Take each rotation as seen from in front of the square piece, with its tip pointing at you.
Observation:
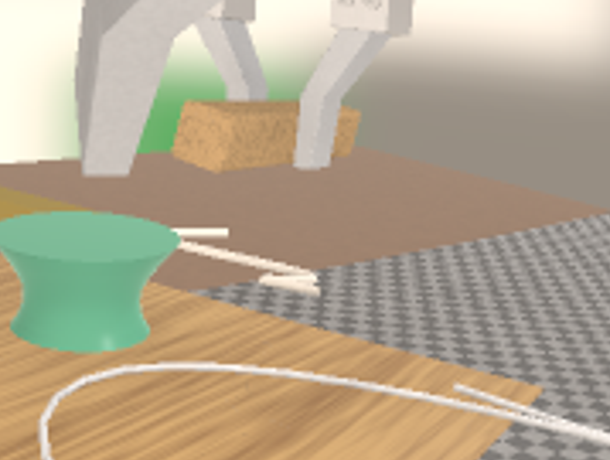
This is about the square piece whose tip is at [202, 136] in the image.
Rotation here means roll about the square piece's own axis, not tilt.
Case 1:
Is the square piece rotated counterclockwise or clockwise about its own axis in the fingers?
clockwise
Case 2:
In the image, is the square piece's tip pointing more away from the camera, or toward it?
toward
